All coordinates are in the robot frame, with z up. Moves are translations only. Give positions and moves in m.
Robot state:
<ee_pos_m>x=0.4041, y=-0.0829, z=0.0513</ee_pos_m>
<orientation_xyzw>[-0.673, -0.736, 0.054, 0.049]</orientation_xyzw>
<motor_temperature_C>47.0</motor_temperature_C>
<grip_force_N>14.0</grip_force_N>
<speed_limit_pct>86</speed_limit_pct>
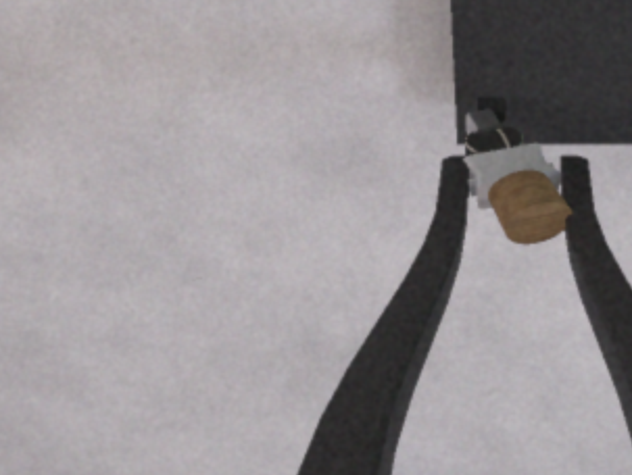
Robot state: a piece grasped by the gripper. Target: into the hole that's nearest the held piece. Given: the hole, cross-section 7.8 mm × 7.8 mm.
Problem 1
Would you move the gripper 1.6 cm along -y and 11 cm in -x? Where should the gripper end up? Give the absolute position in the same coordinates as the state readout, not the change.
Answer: x=0.2941, y=-0.0989, z=0.0513

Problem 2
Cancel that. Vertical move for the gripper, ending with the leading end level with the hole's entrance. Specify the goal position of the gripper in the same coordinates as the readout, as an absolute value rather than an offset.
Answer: x=0.4041, y=-0.0829, z=0.0405
